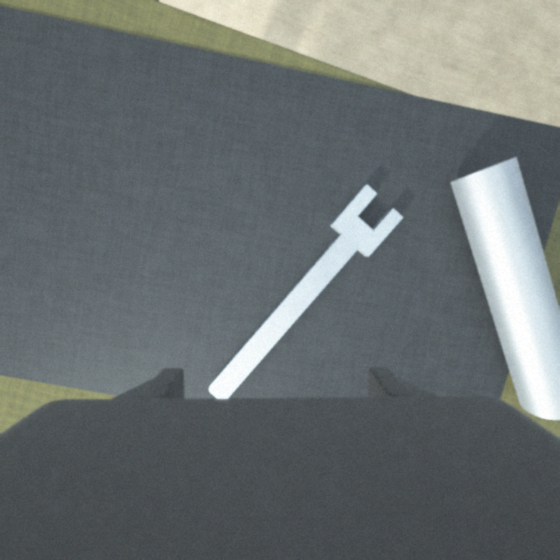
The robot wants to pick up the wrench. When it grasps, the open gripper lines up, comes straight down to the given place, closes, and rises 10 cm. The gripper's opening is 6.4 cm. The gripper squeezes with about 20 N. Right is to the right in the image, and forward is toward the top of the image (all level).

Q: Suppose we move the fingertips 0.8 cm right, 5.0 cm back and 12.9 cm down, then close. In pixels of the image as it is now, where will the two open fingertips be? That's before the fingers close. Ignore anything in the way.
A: (246, 370) and (327, 370)

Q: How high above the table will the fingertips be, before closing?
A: 0.4 cm

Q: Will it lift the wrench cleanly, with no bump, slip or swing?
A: No
